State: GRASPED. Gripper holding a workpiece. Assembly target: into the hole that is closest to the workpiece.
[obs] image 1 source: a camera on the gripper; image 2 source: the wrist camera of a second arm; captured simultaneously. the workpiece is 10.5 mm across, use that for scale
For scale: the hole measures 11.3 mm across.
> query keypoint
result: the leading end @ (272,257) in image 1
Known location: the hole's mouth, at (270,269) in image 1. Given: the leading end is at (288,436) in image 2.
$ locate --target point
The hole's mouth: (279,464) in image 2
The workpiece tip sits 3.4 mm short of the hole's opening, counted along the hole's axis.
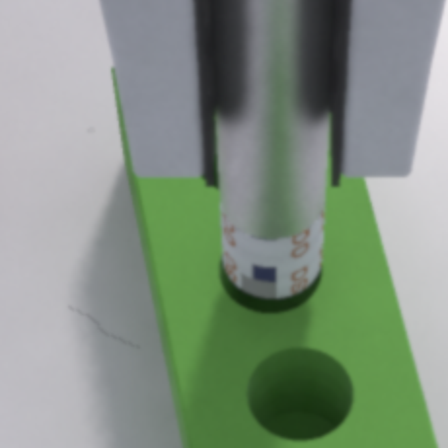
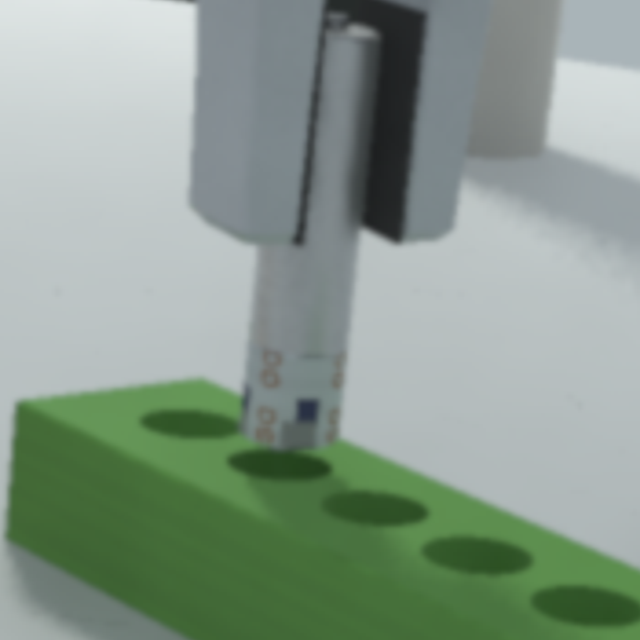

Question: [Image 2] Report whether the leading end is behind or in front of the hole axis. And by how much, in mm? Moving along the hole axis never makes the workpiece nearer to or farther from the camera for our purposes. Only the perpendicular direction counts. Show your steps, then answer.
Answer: Image 2: leading end at (288,436), hole at (279,464)
Image 1: leading end at (272,257), hole at (270,269)
Let g be the gap along the axis, d the offset away from image 2's camera, and s the offset to the right in image 2
s ≈ 0.7 mm
In image 2 it looks 3.0 mm out along the axis: 0.95 g + 0.3 d = 3.0
In image 1 it looks 1.2 mm out along the axis: 0.57 g + 0.72 d - 0.39 s = 1.2
Solving: g = 3.3 mm, d = -0.6 mm
Final answer: 0.6 mm in front
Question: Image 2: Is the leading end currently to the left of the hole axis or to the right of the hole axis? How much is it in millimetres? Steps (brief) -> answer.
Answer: Leading end at (288,436), hole at (279,464)
Gap along the axis ≈ 3.4 mm
Pushed straight in, it lands at (285,467)
Its miss has a component of 6.2 px to the right
Scale that way ≈ 9.52 px/mm
Offset = 6.2 / 9.52 = 0.7 mm
Final answer: 0.7 mm right
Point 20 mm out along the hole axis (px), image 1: (270,146)
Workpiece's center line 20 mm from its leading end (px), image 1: (272,130)
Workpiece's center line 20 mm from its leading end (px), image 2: (307,254)
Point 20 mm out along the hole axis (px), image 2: (298,283)
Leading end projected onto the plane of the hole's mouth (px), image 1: (272,276)
